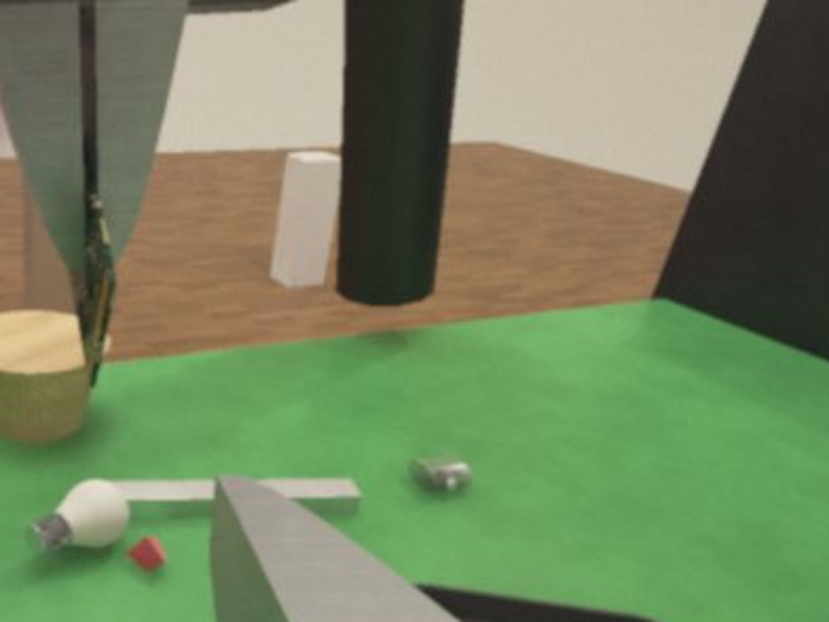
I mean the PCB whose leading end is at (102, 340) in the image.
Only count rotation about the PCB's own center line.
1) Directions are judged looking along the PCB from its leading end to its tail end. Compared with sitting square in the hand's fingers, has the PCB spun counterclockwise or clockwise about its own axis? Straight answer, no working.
Clockwise
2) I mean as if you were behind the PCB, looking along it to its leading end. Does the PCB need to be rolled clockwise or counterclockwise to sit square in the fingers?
Clockwise
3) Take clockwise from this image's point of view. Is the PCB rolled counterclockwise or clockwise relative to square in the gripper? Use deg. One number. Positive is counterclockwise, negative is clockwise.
-5
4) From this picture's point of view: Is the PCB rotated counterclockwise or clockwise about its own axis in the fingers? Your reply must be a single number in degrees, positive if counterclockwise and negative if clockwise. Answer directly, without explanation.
-5
